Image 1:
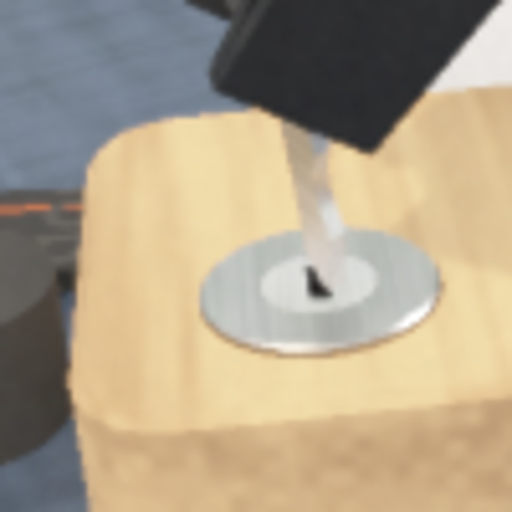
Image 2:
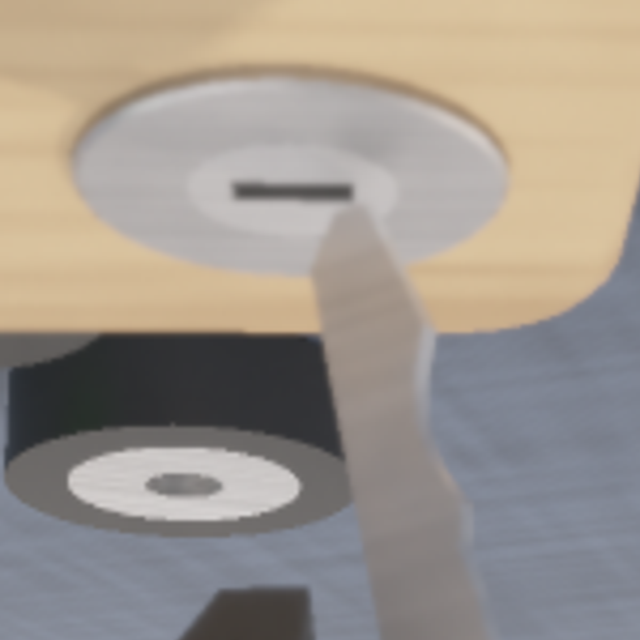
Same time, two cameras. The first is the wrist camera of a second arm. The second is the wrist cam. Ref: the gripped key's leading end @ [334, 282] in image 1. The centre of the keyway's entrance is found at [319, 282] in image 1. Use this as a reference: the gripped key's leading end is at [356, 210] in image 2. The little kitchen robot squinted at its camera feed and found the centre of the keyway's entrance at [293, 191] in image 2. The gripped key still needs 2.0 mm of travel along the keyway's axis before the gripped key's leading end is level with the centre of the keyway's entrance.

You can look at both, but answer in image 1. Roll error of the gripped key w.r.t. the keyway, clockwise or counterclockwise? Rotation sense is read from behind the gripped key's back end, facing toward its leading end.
counterclockwise
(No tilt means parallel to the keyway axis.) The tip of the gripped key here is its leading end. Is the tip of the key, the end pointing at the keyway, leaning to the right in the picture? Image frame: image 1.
Yes
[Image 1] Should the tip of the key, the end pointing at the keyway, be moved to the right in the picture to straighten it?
No
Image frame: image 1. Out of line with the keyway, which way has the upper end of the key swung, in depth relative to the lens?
Toward the lens
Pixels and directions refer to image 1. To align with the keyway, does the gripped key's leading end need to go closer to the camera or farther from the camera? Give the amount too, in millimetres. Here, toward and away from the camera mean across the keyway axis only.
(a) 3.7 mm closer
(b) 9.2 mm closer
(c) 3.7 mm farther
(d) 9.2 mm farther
c
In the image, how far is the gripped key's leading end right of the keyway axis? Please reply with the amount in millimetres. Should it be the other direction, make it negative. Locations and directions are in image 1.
1.6
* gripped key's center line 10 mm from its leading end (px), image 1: [319, 209]
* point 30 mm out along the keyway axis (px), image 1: [294, 23]
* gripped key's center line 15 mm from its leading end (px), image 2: [403, 451]
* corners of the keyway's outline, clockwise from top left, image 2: [230, 181], [353, 182], [354, 201], [233, 200]
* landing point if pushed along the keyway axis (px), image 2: [356, 181]
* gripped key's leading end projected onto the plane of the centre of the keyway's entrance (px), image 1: [335, 298]
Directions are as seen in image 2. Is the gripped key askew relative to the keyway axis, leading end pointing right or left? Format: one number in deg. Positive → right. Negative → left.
-11
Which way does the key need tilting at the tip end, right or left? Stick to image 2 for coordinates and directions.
Right
